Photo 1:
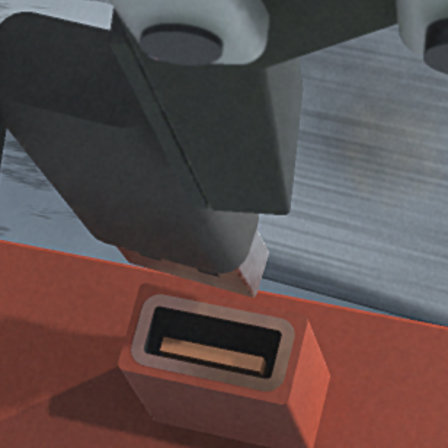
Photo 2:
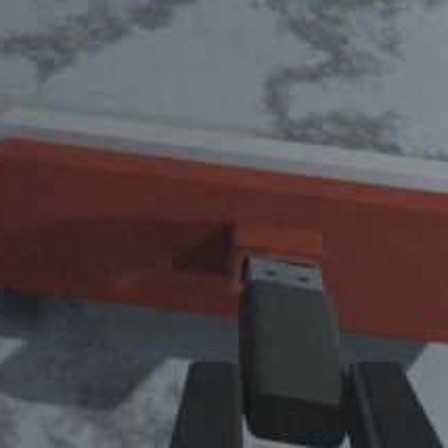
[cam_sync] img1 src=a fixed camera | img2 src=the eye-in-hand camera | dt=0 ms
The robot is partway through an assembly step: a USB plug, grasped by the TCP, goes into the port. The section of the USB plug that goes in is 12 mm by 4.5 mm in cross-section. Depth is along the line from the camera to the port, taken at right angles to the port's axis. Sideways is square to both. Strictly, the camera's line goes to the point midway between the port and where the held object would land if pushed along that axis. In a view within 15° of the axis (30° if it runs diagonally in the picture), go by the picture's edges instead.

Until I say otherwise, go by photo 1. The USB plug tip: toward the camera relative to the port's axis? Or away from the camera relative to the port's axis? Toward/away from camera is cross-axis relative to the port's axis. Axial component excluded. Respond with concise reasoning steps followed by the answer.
Photo 1: tip at (198, 257), port at (212, 342)
Photo 2: tip at (282, 275), port at (276, 274)
Let g be the gap along the axis, d the offset away from photo 1's camera, and s the offset to the right in photo 1
s ≈ 2.3 mm
In photo 1 it looks 7.2 mm out along the axis: 0.37 g + 0.93 d - 0.01 s = 7.2
In photo 2 it looks 0.3 mm out along the axis: 0.29 g - 0.86 d - 0.42 s = 0.3
Solving: g = 12.6 mm, d = 2.8 mm
So: Away
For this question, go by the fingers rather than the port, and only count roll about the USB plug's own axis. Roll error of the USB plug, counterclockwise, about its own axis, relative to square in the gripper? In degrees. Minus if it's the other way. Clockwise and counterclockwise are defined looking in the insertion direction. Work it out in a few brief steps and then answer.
Across its tip, its midline runs from (190, 280) to (205, 233)
Square in the fingers, that would run from (195, 281) to (200, 232)
So it's rolled about 11° clockwise
So: -11
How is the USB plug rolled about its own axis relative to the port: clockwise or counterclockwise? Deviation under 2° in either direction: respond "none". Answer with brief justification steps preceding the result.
Across its tip, its midline runs from (190, 280) to (205, 233)
Matched to the port, that would run from (192, 281) to (203, 233)
So it's rolled about 4° clockwise
So: Clockwise
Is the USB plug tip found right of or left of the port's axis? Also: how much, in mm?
Right, 2.3 mm
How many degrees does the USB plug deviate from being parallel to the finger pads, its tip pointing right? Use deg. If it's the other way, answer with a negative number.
0
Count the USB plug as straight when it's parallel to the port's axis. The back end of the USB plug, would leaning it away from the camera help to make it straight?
Yes
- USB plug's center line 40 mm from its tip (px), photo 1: (99, 108)
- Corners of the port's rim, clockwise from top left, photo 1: (155, 305), (283, 331), (270, 380), (142, 353)
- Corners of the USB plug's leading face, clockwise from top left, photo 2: (248, 256), (321, 269), (314, 294), (243, 281)
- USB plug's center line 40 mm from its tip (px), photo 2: (294, 391)
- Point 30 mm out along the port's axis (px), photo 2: (281, 331)
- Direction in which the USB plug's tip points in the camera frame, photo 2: [0.00, -0.46, 0.89]
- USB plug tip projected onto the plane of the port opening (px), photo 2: (279, 254)
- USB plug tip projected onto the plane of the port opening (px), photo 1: (222, 306)
